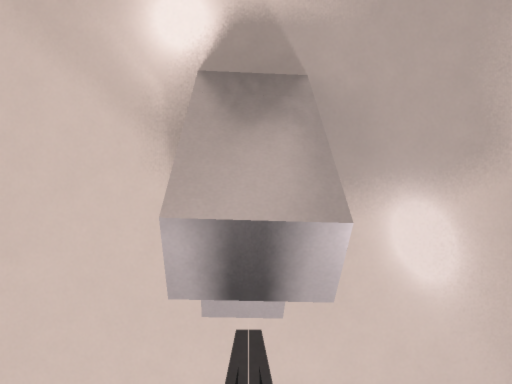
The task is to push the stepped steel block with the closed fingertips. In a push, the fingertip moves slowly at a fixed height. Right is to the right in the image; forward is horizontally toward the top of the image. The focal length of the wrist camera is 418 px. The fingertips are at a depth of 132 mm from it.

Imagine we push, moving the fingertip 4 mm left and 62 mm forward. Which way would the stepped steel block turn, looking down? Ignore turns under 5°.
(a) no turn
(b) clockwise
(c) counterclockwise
a
